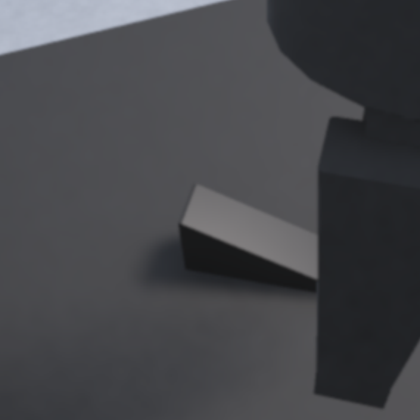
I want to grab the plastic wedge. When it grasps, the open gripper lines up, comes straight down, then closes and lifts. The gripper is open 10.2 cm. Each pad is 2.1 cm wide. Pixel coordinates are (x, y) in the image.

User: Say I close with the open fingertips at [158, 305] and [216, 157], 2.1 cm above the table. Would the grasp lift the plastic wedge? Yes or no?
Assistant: Yes
